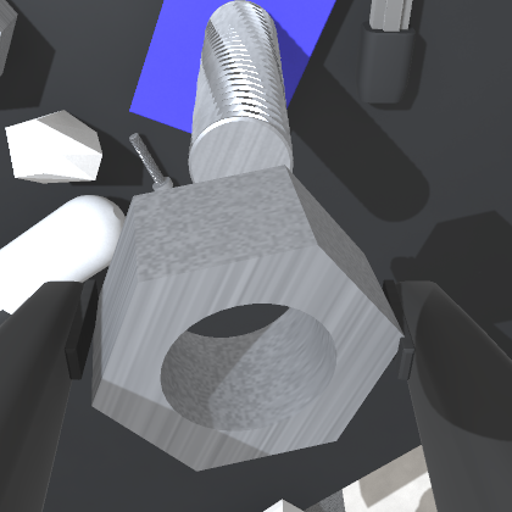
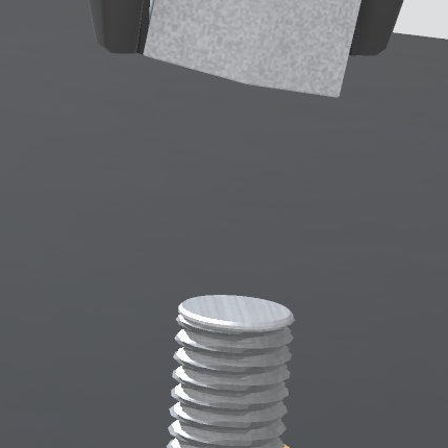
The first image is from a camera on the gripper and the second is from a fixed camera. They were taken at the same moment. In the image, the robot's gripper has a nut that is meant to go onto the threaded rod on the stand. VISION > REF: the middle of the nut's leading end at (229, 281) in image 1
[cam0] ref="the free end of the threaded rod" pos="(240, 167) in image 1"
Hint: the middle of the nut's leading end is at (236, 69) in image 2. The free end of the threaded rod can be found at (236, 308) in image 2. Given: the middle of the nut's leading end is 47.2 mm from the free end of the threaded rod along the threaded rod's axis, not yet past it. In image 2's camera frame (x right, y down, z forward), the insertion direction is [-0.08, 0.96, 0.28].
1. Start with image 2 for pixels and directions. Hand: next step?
Tilt the nut's rear end 8° left and 3° toward the camera, pivoting on its leading end. Move the nut 3.5 mm right and 2.8 mm toward the camera. Then push it straight on.
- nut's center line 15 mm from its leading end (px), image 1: (243, 345)
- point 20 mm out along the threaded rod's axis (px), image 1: (240, 214)
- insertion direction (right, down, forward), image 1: [0.00, -0.59, 0.81]
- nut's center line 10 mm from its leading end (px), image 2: (247, 19)
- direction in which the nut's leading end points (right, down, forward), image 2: [-0.22, 0.95, 0.23]
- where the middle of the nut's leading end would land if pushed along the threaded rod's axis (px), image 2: (218, 303)
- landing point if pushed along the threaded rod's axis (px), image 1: (232, 150)
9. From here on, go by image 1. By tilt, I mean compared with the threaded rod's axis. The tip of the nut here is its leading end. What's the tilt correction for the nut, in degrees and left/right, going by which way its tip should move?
9° right
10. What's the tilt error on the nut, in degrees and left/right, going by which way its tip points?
9° left
